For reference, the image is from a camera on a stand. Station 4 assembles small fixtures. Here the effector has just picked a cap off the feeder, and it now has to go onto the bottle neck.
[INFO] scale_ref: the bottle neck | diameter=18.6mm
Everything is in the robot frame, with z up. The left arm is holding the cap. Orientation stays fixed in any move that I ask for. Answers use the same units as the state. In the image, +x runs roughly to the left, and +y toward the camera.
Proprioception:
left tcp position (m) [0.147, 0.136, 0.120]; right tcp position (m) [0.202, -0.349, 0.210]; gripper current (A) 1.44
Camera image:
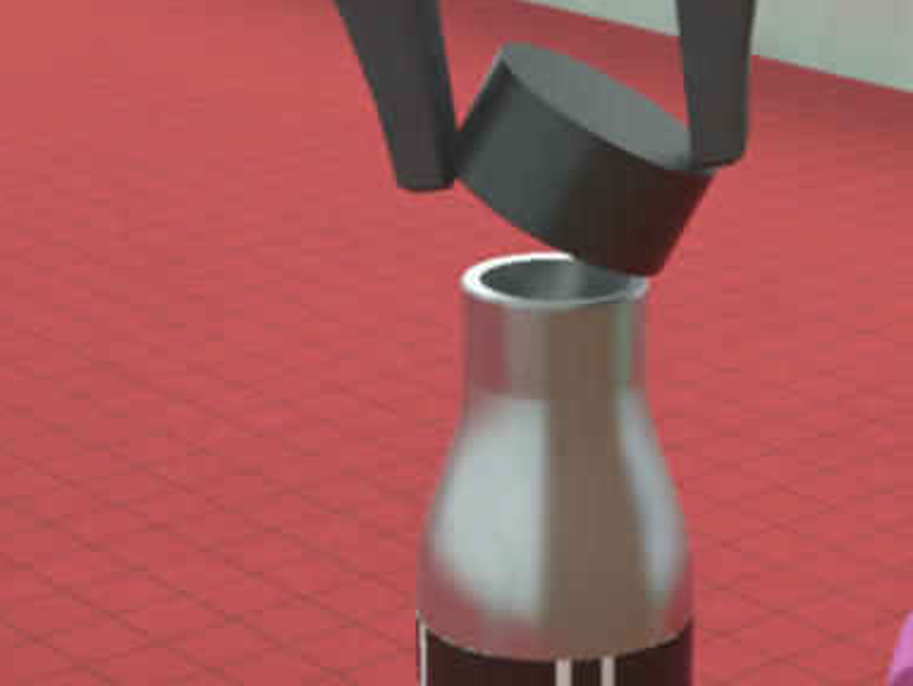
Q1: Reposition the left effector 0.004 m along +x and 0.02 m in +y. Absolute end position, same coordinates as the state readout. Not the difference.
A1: [0.151, 0.156, 0.120]
